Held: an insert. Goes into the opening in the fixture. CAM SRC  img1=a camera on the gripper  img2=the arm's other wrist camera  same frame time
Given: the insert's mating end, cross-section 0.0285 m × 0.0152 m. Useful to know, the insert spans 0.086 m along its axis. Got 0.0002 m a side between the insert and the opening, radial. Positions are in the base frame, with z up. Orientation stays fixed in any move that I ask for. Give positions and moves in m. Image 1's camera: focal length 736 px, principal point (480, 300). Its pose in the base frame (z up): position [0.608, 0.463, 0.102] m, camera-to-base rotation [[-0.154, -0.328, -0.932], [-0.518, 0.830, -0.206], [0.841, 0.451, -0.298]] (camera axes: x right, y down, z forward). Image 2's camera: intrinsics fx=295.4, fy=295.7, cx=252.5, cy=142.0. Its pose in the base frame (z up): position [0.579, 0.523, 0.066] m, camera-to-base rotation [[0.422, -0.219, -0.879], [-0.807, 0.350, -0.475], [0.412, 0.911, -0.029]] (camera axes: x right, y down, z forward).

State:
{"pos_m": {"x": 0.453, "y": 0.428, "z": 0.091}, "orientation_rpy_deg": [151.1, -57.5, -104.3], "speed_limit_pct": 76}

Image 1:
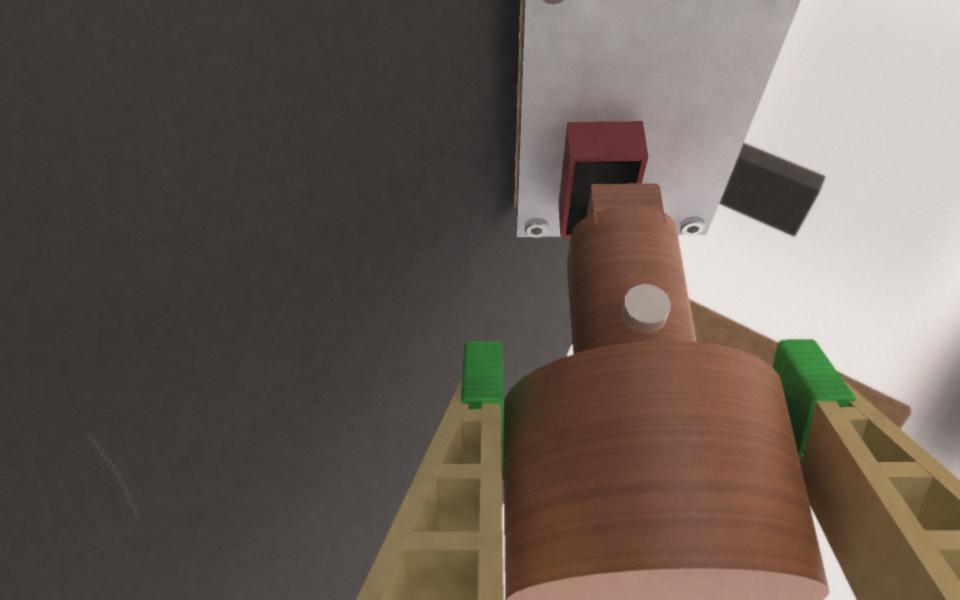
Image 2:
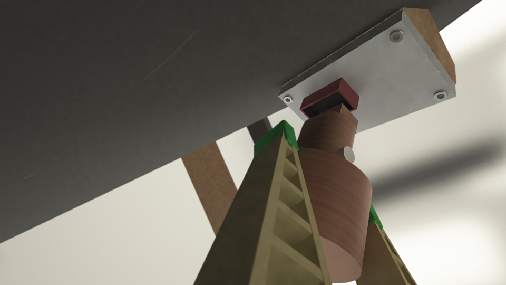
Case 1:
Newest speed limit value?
76%

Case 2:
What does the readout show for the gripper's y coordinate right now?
0.428 m
